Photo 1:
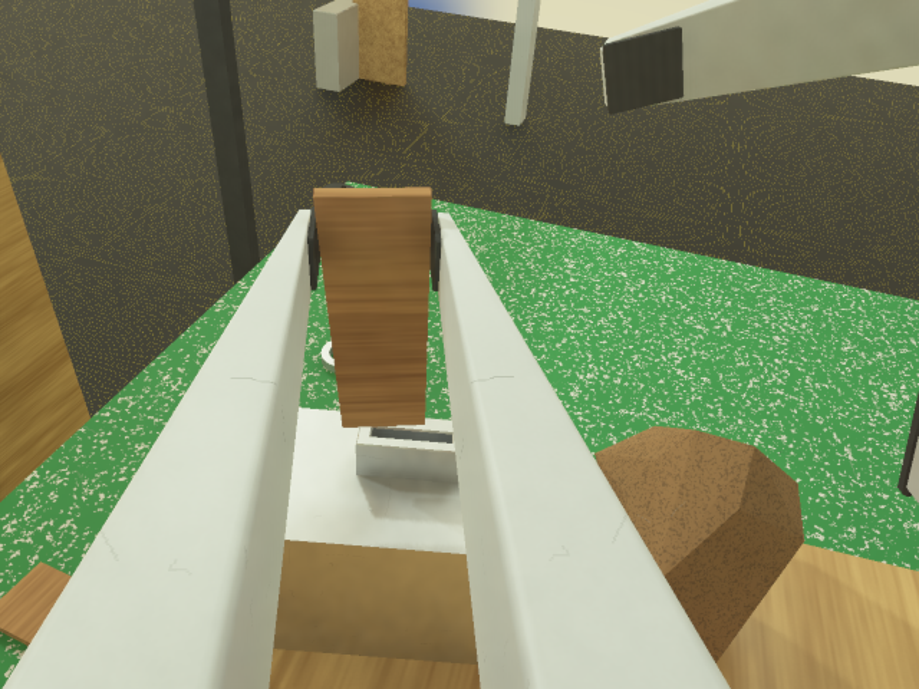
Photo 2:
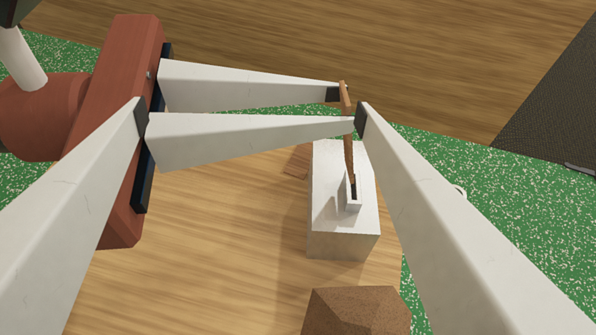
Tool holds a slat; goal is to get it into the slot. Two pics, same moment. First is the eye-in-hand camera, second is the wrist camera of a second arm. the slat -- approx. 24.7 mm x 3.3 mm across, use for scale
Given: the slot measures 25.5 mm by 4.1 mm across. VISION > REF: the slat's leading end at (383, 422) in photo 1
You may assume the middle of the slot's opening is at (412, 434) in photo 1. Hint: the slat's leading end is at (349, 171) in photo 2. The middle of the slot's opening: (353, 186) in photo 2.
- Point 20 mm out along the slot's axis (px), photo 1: (414, 386)
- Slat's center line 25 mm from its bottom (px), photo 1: (381, 370)
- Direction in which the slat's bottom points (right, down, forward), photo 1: [-0.06, 0.64, 0.76]
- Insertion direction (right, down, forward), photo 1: [-0.07, 0.79, 0.61]
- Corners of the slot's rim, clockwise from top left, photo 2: (350, 173), (355, 173), (356, 199), (351, 199)
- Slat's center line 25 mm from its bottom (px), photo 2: (348, 152)
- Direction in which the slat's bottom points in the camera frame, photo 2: [0.15, 0.59, 0.79]
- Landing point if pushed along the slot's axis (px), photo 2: (347, 177)
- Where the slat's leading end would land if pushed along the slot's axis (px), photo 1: (383, 442)
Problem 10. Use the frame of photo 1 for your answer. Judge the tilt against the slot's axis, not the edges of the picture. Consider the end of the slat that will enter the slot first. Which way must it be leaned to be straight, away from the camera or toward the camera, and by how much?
Toward the camera, 11.7°
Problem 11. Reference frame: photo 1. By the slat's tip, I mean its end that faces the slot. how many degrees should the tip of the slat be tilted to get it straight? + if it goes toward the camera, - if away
+11.7°
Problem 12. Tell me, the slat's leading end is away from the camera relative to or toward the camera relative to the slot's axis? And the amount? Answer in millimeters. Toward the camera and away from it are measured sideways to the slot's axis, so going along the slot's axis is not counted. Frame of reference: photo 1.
4 mm toward
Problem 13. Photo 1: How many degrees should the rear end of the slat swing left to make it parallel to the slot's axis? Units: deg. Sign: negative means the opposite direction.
-1.5
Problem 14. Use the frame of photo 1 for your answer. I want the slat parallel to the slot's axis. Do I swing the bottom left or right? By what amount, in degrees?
1.5° left
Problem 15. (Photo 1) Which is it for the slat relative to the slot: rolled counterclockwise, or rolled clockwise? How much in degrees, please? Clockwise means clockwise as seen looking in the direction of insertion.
8.0° counterclockwise
